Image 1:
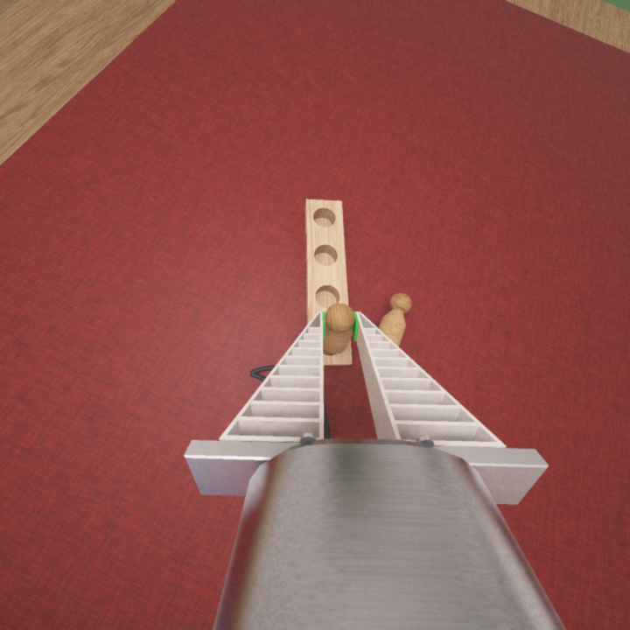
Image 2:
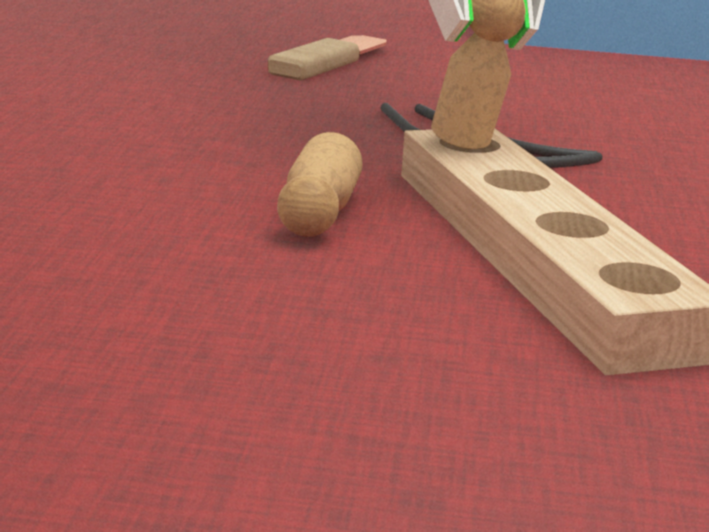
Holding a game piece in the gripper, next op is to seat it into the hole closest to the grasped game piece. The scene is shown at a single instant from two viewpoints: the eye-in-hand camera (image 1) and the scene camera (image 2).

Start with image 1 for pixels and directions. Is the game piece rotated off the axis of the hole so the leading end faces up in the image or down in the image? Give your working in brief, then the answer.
Leading end at [334, 341]
50 mm back along its center line: [339, 318]
If it were straight, that would be at [348, 331]
The difference has a component of 12.9 px up in the image
At about 1.38 px/mm, that's 12.9 / 1.38 = 9.3 mm
Its back end leans asin(9.3 / 50) = 11° that way, so its leading end points down in the image
Final answer: down
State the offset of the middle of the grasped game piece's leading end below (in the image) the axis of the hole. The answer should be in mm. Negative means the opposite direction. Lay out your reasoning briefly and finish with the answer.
Leading end at [334, 341], hole at [329, 342]
Gap along the axis ≈ 3.9 mm
Pushed straight in, it lands at [334, 341]
Its miss has a component of 0.6 px up in the image
Scale that way ≈ 1.08 px/mm
Offset = 0.6 / 1.08 = 0.6 mm
Final answer: -0.6
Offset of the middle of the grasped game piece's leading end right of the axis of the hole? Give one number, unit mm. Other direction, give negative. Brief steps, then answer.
Leading end at [334, 341], hole at [329, 342]
Gap along the axis ≈ 3.9 mm
Pushed straight in, it lands at [334, 341]
Its miss has a component of 4.8 px right
Scale that way ≈ 1.07 px/mm
Offset = 4.8 / 1.07 = 4.5 mm
Final answer: 4.5
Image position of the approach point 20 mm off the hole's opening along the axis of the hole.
[333, 339]
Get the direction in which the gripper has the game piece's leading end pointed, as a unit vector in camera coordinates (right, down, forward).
[0.01, 0.43, 0.90]
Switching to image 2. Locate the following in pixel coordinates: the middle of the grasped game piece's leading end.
[460, 134]
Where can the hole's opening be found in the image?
[470, 143]
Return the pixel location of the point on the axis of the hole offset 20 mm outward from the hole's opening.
[474, 94]
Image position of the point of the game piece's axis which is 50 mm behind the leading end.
[495, 14]
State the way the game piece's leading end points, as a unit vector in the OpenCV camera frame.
[-0.21, 0.83, 0.51]
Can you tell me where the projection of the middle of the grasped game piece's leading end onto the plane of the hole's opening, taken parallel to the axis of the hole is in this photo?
[459, 144]
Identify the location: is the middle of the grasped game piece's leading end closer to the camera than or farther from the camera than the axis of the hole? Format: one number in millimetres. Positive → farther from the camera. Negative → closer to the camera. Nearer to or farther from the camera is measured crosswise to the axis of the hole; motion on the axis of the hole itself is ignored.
-2.2
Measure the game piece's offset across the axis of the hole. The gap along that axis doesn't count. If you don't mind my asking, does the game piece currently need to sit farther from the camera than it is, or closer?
farther
